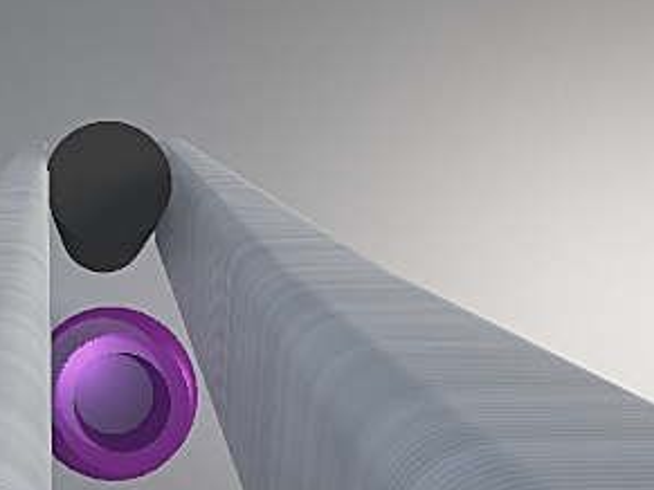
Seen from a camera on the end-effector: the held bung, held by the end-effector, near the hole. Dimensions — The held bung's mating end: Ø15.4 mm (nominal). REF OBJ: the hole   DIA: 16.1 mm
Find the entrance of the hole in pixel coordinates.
(122, 402)
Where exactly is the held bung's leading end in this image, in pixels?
(103, 231)
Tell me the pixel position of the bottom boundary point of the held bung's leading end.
(103, 272)
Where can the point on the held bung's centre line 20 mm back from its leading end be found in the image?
(105, 204)
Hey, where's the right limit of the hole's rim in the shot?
(170, 402)
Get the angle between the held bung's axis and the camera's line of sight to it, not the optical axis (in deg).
11 deg
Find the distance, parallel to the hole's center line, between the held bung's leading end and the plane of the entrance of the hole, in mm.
Unclear when looking along the axis: roughly 0 to 13 mm. A look from the side would help.
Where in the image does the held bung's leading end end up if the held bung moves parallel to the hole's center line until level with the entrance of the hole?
(102, 235)
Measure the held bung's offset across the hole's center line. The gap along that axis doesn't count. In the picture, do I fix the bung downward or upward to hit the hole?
Fix it downward in the picture.
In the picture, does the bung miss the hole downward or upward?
It misses upward in the picture.
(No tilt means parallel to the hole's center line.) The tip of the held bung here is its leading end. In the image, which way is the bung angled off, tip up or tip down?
Tip down
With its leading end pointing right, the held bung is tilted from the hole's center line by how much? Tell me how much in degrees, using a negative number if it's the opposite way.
1
